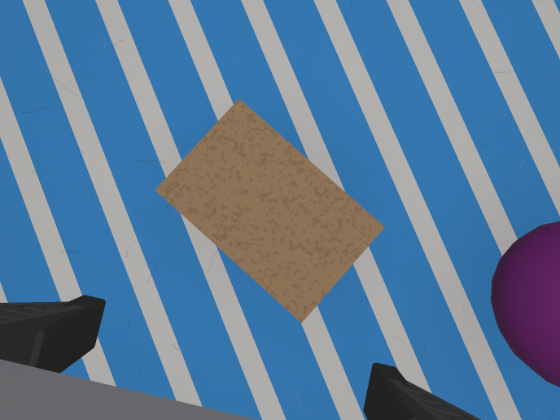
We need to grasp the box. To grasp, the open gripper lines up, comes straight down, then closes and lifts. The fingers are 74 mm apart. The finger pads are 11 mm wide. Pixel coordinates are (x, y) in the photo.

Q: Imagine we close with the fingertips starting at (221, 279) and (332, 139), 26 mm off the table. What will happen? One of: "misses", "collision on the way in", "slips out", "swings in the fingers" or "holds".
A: holds
